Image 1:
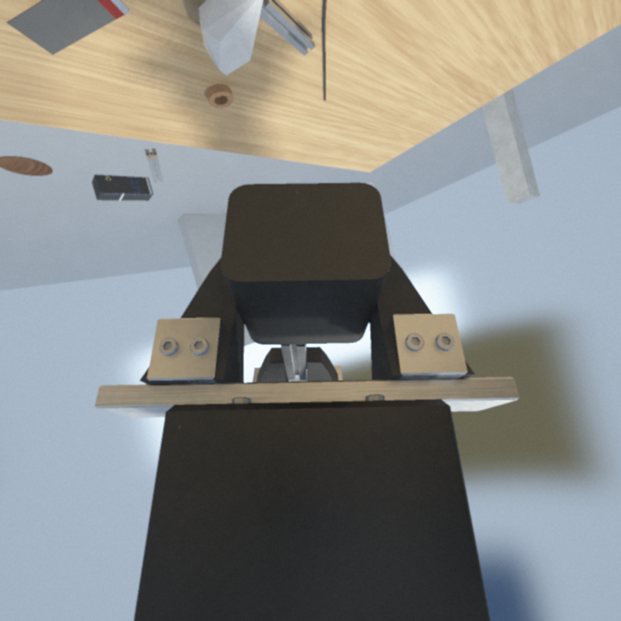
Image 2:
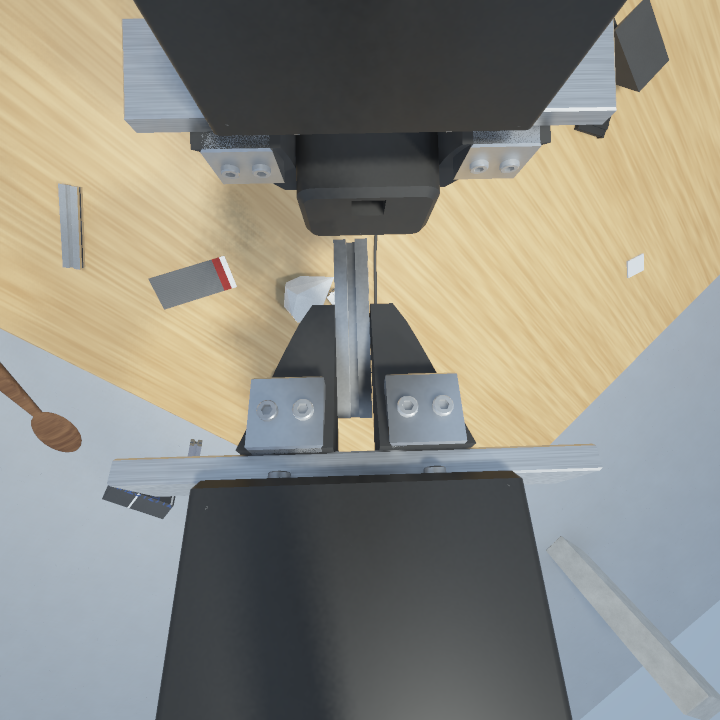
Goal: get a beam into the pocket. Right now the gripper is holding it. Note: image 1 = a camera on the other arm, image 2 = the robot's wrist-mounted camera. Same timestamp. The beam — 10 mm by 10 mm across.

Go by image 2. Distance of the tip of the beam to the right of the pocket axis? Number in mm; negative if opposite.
-6

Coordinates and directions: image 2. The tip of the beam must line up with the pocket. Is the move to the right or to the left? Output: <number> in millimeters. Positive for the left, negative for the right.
-6

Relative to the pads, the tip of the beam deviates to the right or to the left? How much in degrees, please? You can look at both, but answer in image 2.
0°

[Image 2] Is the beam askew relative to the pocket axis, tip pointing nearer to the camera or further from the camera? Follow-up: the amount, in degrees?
0°

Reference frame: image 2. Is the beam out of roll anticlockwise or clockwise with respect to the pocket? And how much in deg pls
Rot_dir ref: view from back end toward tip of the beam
4° anticlockwise

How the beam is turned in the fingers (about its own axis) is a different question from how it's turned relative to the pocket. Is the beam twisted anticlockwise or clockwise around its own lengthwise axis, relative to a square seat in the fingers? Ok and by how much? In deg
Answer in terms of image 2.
4° anticlockwise
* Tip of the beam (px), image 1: [293, 334]
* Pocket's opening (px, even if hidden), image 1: [307, 324]
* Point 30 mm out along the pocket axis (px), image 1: [307, 350]
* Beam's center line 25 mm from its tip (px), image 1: [296, 354]
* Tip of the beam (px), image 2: [351, 244]
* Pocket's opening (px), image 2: [368, 208]
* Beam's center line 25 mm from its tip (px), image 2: [353, 325]
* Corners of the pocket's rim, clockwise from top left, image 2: [351, 200], [386, 200], [383, 215], [351, 215]
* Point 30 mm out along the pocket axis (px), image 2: [371, 304]
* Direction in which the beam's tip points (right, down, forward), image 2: [-0.03, -1.00, 0.05]
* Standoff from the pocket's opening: 11 mm
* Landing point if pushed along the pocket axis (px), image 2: [350, 209]
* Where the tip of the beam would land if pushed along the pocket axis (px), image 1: [292, 323]

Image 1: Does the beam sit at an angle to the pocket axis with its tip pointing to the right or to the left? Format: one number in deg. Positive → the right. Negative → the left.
0
